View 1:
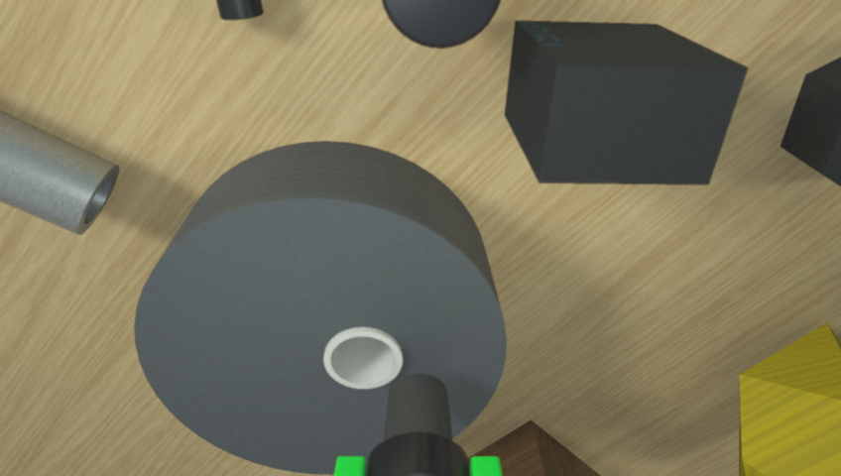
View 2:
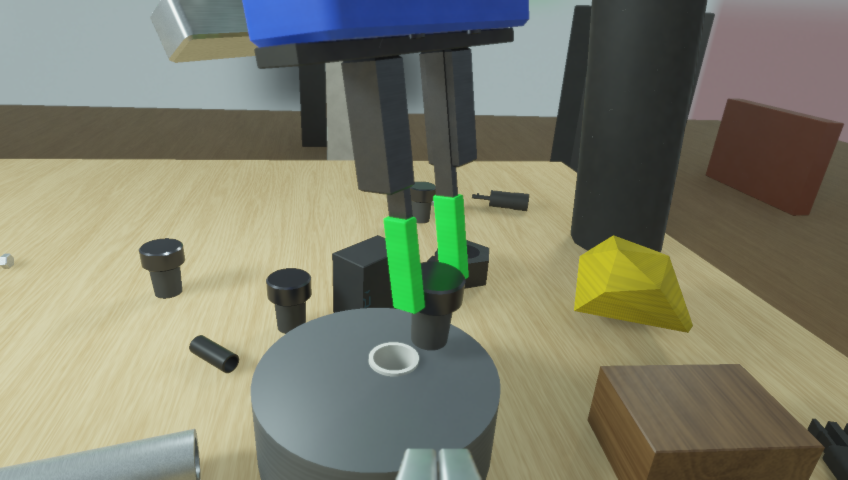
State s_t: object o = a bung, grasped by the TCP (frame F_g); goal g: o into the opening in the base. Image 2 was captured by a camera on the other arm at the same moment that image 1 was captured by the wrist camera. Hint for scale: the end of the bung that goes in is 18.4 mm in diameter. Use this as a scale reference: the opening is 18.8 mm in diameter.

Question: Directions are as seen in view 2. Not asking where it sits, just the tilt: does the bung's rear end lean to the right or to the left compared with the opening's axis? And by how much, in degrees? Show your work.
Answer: Tip at (429, 338)
30 mm back along its center line: (435, 283)
If it were straight, that would be at (433, 281)
The difference has a component of 1.7 px to the right
At about 2.3 px/mm, that's 1.7 / 2.3 = 0.7 mm
Its rear end leans asin(0.7 / 30) = 1° that way, so its tip points to the left
Final answer: 1 deg right

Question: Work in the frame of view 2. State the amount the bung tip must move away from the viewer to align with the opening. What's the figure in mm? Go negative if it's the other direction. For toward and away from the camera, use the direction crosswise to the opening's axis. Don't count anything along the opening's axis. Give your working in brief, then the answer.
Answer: View 2: tip at (429, 338), opening at (393, 357)
View 1: tip at (418, 393), opening at (363, 361)
Let g be the gap along the axis, d the offset away from view 2's camera, and s the offset to the right in view 2
s ≈ 15.6 mm
In view 2 it looks 8.8 mm out along the axis: 0.8 g + 0.6 d - 0.02 s = 8.8
In view 1 it looks 8.4 mm out along the axis: 0.7 g - 0.49 d + 0.53 s = 8.4
Solving: g = 5.6 mm, d = 7.7 mm
Final answer: -7.7

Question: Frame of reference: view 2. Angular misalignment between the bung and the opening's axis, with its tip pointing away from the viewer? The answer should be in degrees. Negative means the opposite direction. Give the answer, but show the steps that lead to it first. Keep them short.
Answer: Tip at (429, 338)
30 mm back along its center line: (435, 283)
If it were straight, that would be at (433, 281)
The difference has a component of 2.1 px toward the viewer
At about 1.12 px/mm, that's 2.1 / 1.12 = 1.9 mm
Its rear end leans asin(1.9 / 30) = 4° that way, so its tip points away from the viewer
Final answer: 4

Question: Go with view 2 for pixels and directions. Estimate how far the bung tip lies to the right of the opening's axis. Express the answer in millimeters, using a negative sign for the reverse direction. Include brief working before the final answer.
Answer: Tip at (429, 338), opening at (393, 357)
Gap along the axis ≈ 5.7 mm
Pushed straight in, it lands at (428, 348)
Its miss has a component of 34.0 px to the right
Scale that way ≈ 2.18 px/mm
Offset = 34.0 / 2.18 = 15.6 mm
Final answer: 15.6
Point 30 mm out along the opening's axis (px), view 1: (357, 448)
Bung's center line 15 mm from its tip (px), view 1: (418, 438)
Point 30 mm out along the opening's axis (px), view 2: (396, 299)
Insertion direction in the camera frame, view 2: [-0.06, 0.91, 0.41]
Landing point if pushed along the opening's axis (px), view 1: (417, 378)

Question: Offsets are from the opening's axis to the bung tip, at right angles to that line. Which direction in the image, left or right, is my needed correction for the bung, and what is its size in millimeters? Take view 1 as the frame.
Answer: Left, 15.8 mm
